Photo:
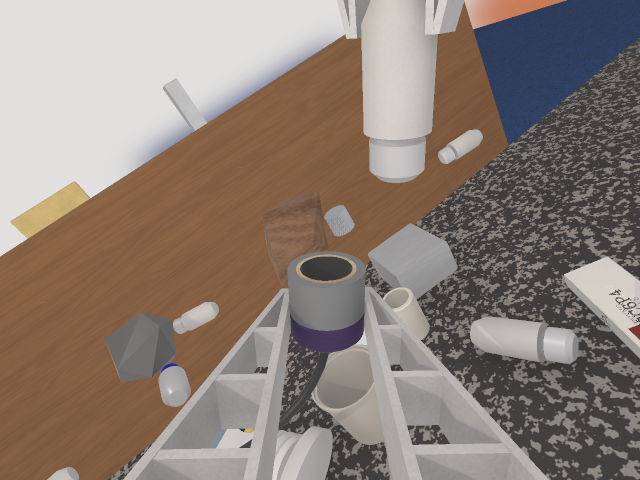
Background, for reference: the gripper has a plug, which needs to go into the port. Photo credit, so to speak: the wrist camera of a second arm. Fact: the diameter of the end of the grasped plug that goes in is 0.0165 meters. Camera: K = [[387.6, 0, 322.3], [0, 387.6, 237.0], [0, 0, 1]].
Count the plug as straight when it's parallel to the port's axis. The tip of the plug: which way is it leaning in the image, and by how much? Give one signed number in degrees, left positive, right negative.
-3°
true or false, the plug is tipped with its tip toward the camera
false
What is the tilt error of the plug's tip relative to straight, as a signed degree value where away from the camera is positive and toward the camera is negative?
+6°
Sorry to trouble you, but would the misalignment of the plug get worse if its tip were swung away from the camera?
Yes
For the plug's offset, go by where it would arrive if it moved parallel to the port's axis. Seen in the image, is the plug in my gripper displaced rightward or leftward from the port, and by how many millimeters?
Rightward, 21.3 mm
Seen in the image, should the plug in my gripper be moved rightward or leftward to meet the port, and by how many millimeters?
Leftward, 21.3 mm
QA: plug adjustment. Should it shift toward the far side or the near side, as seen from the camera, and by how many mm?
Near side, 10.7 mm
